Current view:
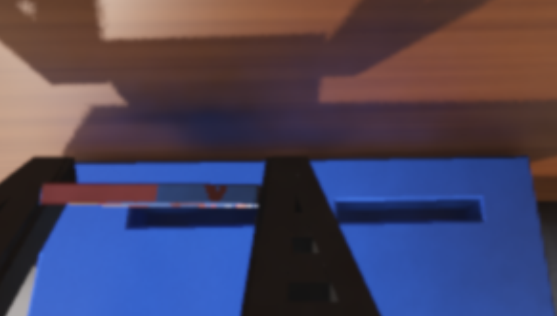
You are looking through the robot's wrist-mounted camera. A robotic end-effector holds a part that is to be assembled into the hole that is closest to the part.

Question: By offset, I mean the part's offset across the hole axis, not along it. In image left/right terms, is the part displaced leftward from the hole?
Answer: No
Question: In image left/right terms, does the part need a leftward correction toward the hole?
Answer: Yes
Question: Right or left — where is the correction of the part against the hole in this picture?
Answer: Left
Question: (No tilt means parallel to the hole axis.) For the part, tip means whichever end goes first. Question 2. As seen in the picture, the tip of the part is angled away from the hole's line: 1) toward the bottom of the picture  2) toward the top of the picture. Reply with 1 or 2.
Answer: 2
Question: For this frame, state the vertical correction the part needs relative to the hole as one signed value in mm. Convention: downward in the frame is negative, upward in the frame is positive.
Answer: -1 mm
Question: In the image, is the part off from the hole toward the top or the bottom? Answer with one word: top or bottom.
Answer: top
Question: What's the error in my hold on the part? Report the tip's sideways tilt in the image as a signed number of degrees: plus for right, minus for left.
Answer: 2°
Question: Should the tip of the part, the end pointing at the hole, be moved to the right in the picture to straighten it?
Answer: No
